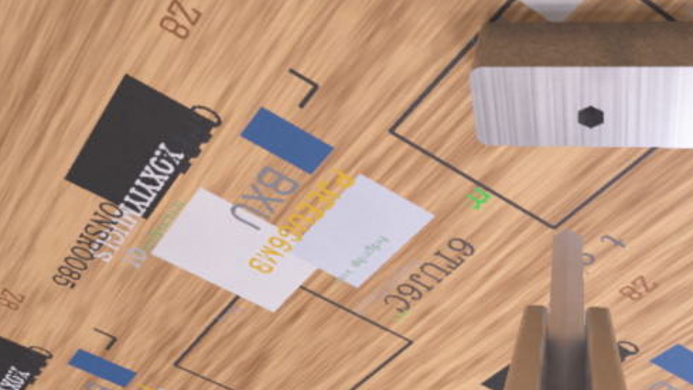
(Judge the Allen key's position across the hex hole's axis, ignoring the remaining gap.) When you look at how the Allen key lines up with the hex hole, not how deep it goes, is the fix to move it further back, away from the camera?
Yes

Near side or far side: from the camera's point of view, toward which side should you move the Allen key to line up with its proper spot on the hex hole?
Far side

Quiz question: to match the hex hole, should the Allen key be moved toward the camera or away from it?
Away from it

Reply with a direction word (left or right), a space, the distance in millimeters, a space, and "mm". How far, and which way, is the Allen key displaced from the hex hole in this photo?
left 4.3 mm

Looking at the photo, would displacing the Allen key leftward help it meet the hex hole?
No

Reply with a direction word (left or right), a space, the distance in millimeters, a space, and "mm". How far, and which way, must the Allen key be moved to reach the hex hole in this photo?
right 4.3 mm

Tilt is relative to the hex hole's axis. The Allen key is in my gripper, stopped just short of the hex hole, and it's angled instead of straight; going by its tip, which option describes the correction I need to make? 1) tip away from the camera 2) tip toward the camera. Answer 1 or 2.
2

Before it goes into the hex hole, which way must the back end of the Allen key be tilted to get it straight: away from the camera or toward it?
The back end must be tilted 22° away from the camera.
